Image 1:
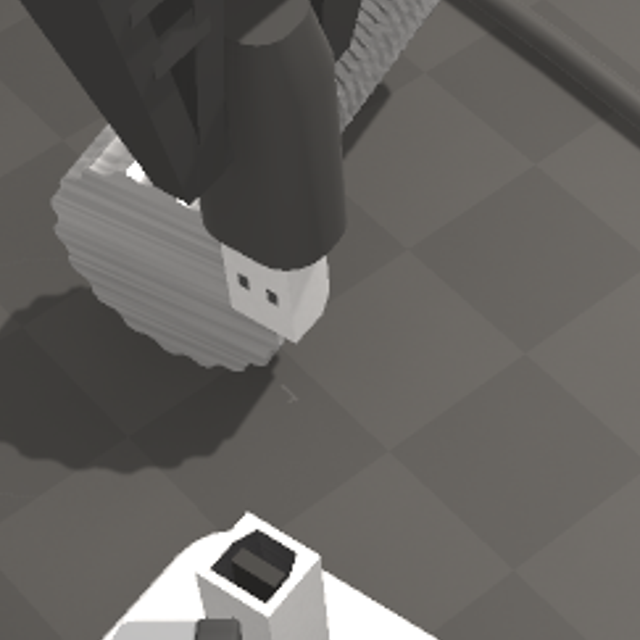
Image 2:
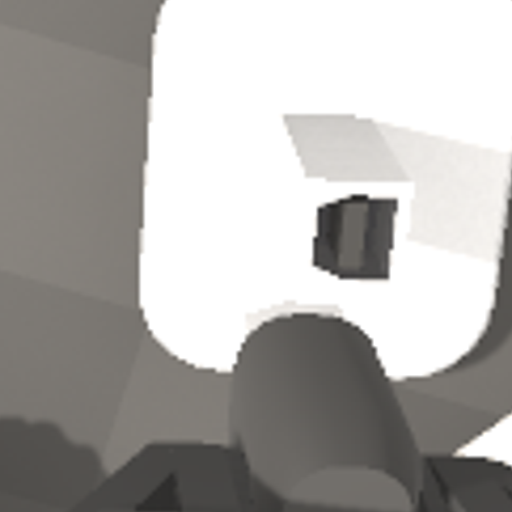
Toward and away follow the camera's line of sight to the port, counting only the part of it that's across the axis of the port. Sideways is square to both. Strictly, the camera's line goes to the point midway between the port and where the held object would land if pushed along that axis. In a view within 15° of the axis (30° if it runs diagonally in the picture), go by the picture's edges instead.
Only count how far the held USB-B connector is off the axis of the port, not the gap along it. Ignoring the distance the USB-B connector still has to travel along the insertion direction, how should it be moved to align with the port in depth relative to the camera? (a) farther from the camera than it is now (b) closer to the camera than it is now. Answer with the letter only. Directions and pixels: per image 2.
a
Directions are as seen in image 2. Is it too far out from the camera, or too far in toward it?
Too far in toward the camera, 4 mm.
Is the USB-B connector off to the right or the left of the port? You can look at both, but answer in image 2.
It's off to the left.
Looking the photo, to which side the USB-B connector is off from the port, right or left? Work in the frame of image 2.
Left
